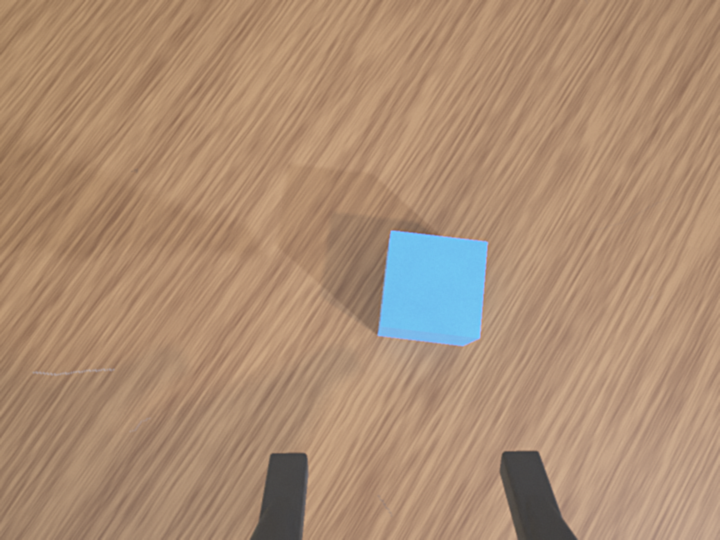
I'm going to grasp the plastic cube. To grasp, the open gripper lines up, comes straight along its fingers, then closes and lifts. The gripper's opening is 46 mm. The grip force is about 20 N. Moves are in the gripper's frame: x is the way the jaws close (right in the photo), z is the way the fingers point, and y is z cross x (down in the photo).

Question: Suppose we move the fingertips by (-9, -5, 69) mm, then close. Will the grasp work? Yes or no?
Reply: No

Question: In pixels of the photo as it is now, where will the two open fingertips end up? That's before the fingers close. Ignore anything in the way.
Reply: (296, 296) and (432, 295)

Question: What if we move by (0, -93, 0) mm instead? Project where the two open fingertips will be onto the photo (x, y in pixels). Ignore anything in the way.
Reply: (280, 54) and (557, 51)

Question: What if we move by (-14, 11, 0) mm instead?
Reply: (254, 494) and (439, 492)

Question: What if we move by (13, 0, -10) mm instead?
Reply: (363, 495) and (567, 493)

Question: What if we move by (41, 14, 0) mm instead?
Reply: (472, 501) and (656, 499)
